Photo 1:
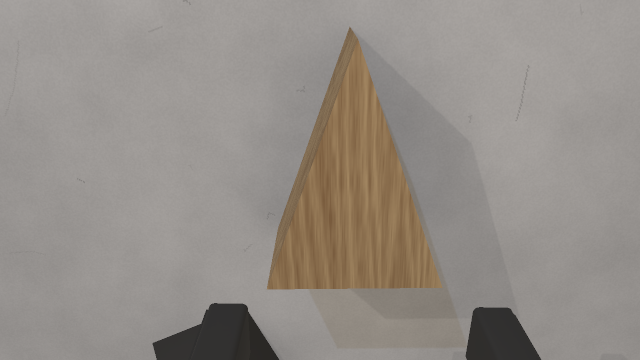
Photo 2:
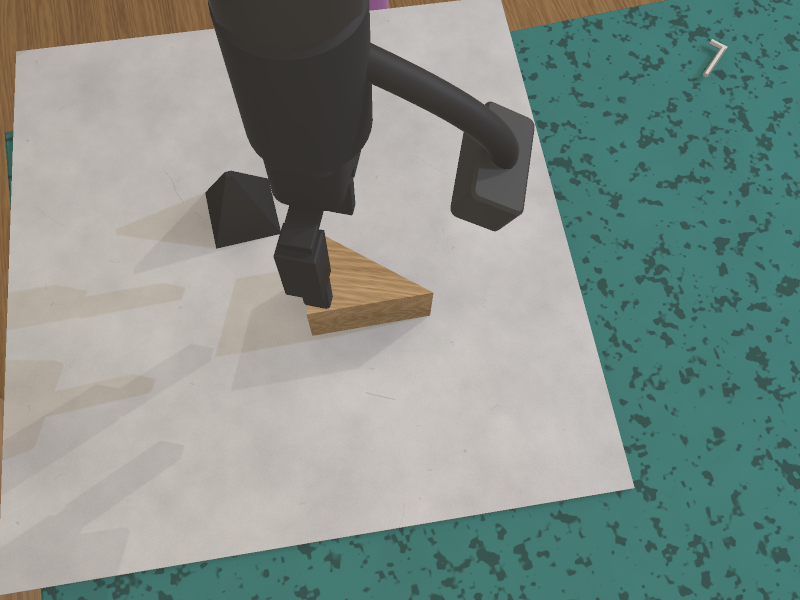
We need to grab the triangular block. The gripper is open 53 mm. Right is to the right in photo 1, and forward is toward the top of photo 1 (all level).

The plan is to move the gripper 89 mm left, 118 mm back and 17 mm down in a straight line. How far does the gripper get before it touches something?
All the way
